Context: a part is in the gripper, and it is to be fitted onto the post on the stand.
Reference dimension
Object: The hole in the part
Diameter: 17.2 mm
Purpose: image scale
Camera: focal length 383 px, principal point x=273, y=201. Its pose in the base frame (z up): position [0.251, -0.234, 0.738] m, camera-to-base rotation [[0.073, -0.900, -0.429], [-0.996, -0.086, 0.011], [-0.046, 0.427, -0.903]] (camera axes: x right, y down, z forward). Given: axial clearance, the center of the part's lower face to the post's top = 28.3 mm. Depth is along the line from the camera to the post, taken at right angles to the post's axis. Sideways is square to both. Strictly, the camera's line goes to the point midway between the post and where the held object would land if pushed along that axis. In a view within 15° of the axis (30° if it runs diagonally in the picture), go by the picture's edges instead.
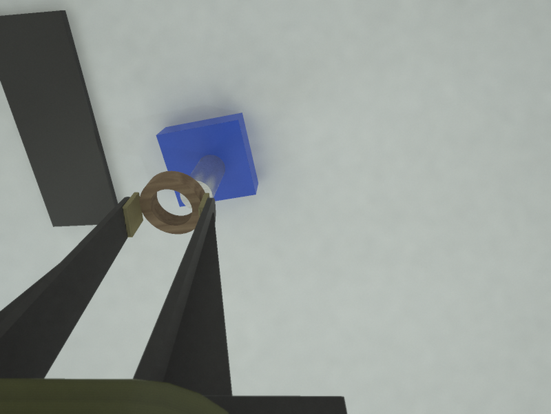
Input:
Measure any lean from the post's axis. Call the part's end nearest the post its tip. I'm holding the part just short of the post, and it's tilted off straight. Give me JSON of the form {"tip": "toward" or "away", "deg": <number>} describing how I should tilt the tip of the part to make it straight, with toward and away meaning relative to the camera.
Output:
{"tip": "away", "deg": 7}
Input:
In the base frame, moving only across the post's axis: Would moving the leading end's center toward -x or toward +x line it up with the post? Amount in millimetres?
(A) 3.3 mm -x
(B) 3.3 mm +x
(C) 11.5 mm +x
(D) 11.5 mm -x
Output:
D
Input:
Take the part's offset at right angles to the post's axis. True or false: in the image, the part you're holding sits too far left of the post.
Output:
True
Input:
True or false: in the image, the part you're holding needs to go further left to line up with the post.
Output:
False
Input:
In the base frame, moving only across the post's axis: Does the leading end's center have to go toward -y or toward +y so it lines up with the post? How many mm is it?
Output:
1.4 mm -y
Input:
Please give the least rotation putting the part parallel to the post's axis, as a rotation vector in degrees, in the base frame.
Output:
[3, 6, 0]
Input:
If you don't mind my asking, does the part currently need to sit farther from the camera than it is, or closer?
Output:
farther
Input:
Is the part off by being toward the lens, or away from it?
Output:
Toward the lens, 9.4 mm.
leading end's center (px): x=177, y=198
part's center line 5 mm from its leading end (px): x=173, y=204
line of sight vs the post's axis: 28°
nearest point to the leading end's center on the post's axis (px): x=181, y=222
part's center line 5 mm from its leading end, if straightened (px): x=173, y=203
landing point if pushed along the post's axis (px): x=193, y=173
